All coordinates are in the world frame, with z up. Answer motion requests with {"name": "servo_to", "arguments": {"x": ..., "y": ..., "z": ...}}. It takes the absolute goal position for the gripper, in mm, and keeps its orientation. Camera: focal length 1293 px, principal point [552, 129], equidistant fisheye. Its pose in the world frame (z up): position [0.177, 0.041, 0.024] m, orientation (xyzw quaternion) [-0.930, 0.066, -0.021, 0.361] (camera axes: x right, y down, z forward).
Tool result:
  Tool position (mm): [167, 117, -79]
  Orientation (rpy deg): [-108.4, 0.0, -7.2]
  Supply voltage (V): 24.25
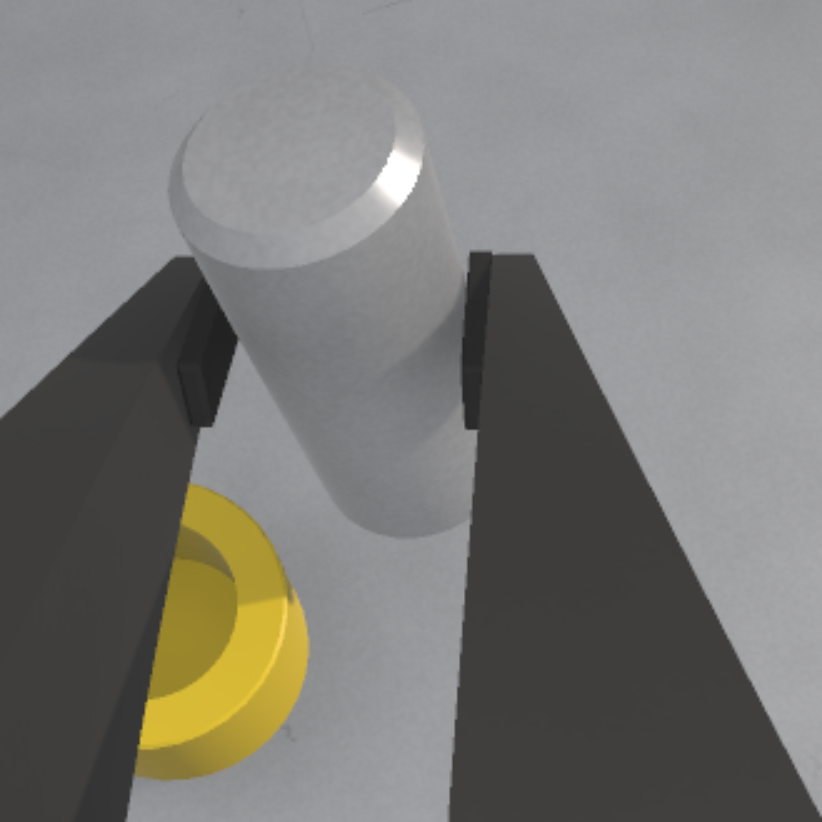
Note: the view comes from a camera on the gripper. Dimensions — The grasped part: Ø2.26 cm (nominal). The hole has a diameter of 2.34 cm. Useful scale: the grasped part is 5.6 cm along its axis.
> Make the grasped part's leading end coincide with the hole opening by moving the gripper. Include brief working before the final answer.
Now at [167, 117, -79]
Move by [-35, -14, -6]
x: 167 - 35 = 132
y: 117 - 14 = 103
z: -79 - 6 = -85
Answer: {"name": "servo_to", "arguments": {"x": 132, "y": 103, "z": -85}}
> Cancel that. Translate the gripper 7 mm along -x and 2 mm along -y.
{"name": "servo_to", "arguments": {"x": 160, "y": 115, "z": -79}}
